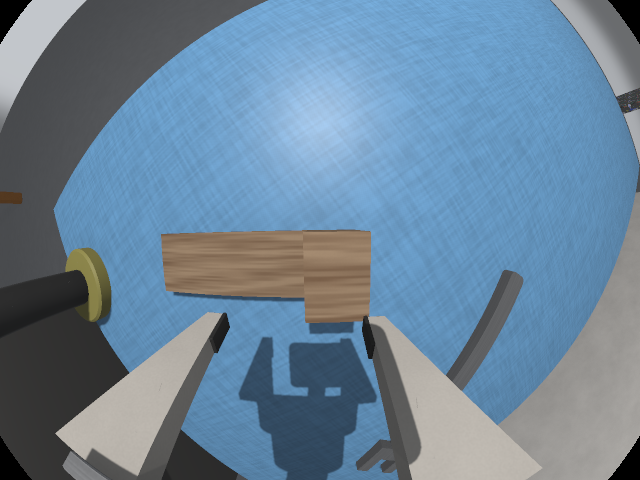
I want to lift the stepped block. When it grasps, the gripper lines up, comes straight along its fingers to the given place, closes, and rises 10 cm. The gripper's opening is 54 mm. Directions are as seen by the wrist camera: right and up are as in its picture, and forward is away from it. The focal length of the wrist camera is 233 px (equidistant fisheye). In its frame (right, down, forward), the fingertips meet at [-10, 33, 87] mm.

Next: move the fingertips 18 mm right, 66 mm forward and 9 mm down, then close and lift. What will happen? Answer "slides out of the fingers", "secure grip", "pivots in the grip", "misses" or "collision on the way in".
secure grip

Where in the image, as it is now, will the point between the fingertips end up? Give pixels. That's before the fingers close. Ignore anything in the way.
[331, 302]

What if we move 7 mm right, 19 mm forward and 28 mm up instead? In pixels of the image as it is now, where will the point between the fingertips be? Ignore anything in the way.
[312, 250]

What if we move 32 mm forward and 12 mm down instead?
[300, 323]

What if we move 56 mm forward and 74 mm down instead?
[305, 389]

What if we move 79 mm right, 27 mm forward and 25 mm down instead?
[439, 339]
